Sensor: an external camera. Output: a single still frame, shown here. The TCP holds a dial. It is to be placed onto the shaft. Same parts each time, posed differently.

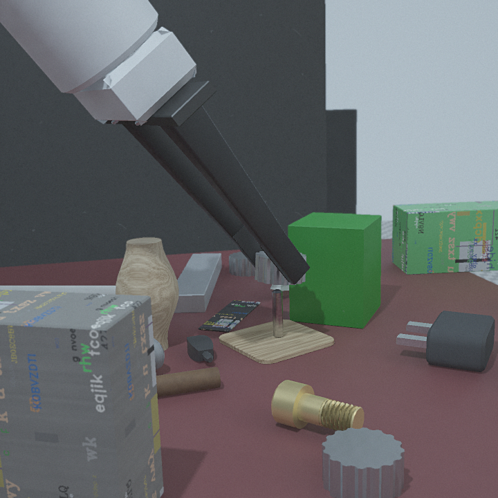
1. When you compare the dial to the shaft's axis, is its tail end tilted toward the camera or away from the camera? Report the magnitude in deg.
2.3° away
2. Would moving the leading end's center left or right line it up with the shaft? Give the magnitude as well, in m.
0.0016 m left
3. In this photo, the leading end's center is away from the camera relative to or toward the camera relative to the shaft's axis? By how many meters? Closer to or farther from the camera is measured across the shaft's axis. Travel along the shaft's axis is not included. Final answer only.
0.0011 m away
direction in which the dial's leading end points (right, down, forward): [-0.03, 0.98, 0.18]

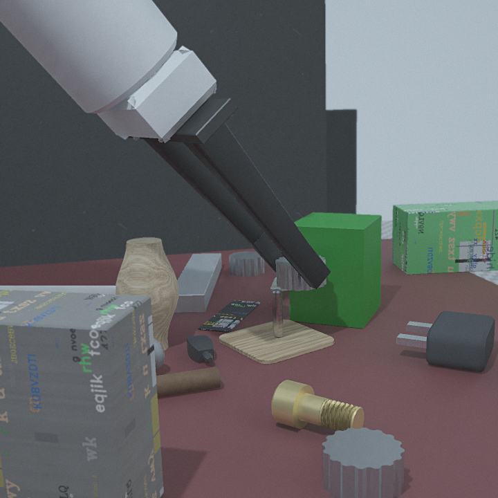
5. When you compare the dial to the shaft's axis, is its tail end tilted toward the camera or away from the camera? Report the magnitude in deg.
0.7° toward
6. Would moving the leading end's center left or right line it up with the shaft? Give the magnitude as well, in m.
0.0141 m left
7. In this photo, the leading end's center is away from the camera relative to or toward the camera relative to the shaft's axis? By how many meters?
0.0093 m away
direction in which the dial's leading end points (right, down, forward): [0.06, 0.97, 0.23]

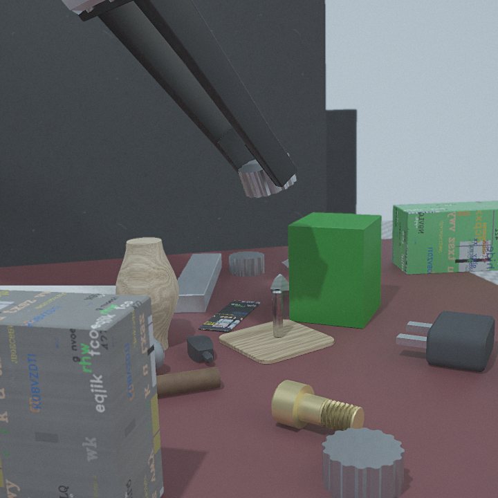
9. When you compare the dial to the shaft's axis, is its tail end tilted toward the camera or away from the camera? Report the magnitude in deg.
9.8° toward
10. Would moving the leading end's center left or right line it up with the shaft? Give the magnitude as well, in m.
0.0020 m right
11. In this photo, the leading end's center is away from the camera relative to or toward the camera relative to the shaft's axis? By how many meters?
0.0023 m toward
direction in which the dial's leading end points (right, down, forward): [0.32, 0.88, 0.35]

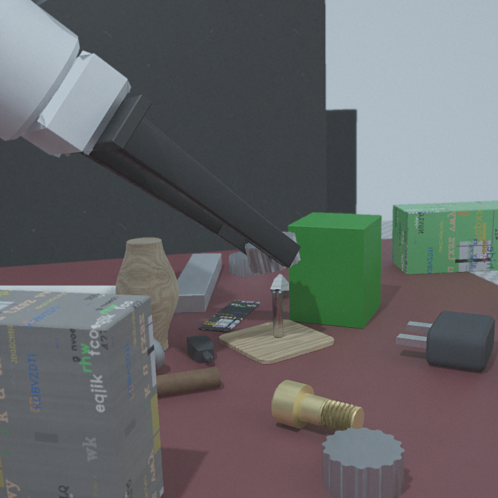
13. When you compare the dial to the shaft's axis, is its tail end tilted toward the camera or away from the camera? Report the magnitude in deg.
2.7° toward
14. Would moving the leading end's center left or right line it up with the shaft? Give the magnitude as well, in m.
0.0005 m right
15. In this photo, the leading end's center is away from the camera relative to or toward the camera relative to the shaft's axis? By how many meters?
0.0034 m toward
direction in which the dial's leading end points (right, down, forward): [0.24, 0.94, 0.25]

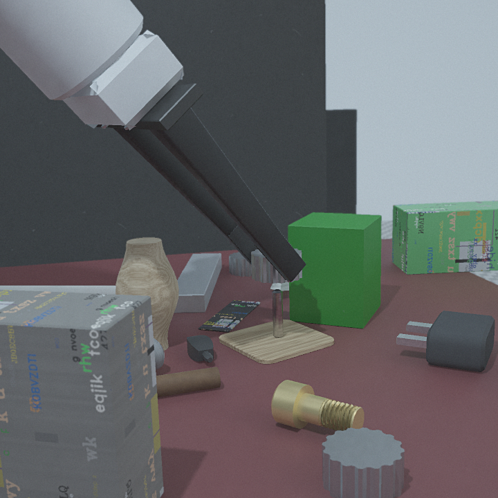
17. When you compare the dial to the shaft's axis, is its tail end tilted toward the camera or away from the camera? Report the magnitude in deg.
0.0°
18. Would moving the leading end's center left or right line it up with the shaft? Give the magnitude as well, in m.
0.0000 m
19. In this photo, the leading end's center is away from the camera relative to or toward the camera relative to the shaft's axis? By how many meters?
0.0016 m away
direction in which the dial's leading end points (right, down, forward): [0.03, 0.98, 0.22]

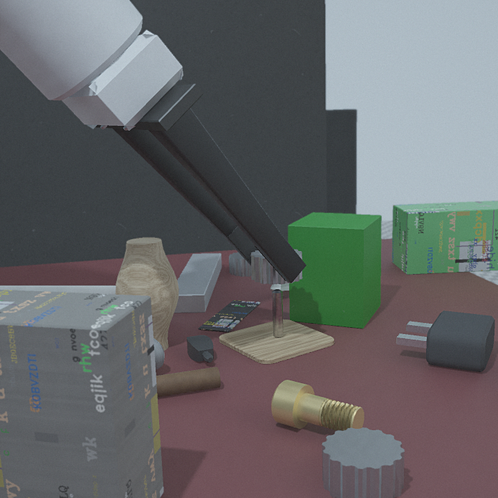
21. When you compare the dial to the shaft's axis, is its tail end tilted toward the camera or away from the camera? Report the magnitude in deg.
0.0°
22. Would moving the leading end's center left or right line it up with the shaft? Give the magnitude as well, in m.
0.0000 m
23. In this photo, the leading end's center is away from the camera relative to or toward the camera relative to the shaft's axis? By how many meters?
0.0000 m
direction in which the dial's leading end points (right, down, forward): [0.03, 0.98, 0.22]

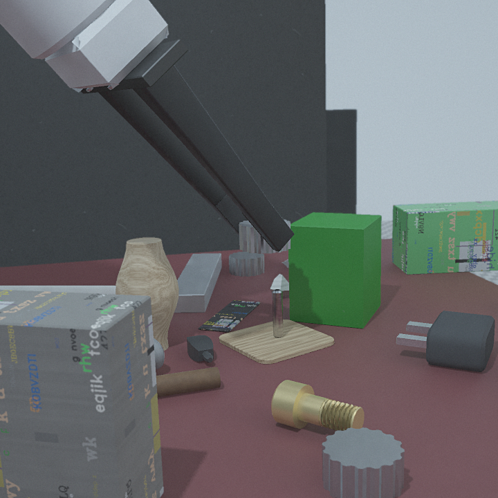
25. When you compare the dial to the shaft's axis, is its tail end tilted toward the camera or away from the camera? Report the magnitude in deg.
0.2° toward
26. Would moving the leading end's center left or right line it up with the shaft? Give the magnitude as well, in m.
0.0062 m right
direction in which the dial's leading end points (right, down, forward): [0.03, 0.98, 0.22]

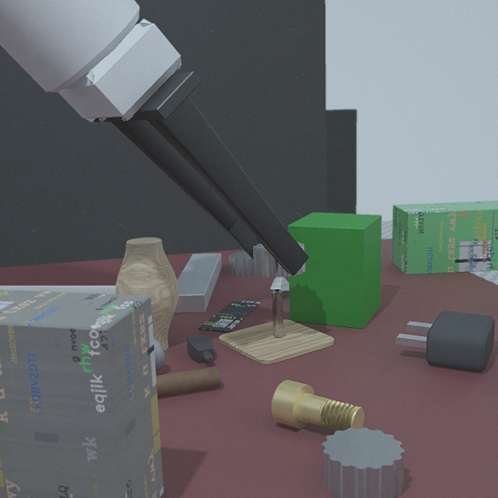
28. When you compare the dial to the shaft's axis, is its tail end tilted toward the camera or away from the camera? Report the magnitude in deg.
0.7° away
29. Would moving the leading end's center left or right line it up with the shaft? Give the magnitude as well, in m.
0.0017 m left
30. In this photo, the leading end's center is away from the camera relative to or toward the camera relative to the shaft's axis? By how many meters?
0.0030 m toward
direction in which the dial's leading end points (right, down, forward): [0.05, 0.98, 0.20]
